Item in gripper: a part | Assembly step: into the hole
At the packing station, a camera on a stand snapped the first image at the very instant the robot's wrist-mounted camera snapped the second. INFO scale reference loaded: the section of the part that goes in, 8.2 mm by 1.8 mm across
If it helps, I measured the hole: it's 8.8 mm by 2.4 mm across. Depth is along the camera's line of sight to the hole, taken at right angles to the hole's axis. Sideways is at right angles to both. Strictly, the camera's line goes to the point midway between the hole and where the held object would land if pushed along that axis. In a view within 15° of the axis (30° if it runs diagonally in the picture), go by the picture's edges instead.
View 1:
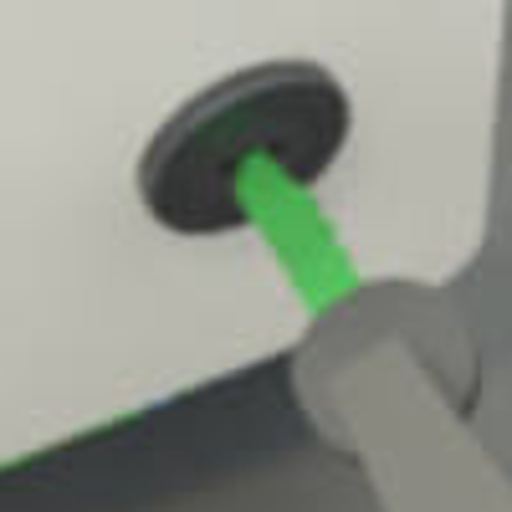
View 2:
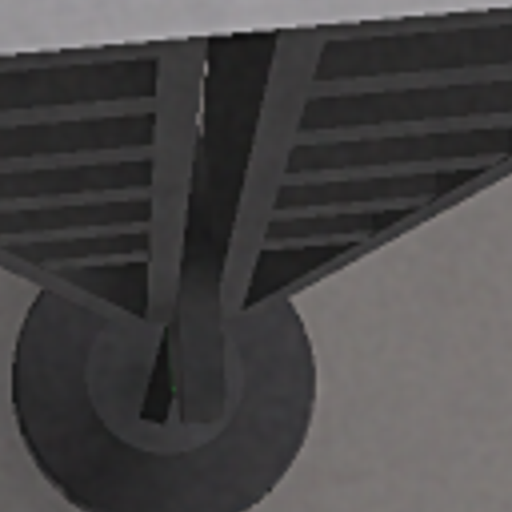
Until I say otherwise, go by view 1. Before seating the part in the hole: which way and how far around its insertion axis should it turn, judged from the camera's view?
clockwise 21°
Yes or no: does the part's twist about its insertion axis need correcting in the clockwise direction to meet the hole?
Yes
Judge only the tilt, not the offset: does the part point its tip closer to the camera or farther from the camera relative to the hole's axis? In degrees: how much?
Closer, 5°
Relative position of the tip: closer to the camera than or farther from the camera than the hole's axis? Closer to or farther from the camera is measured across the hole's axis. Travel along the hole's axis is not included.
Closer
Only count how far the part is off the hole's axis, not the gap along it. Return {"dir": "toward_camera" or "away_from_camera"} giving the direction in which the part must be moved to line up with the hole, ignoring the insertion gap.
{"dir": "away_from_camera"}
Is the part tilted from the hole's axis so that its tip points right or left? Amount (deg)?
Left, 1°
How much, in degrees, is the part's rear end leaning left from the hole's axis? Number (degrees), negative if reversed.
-1
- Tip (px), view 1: (254, 157)
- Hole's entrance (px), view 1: (251, 158)
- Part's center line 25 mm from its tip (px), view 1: (356, 321)
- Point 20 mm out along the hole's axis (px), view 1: (327, 284)
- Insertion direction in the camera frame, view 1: [-0.43, -0.63, 0.64]
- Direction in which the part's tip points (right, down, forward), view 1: [-0.46, -0.67, 0.58]
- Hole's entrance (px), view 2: (165, 375)
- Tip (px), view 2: (180, 377)
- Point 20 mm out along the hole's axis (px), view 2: (187, 314)
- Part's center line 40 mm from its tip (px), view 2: (191, 242)
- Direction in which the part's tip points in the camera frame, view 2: [0.05, 0.26, 0.97]
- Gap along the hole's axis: 1 mm
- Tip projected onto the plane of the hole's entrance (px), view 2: (179, 379)
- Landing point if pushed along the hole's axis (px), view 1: (251, 152)
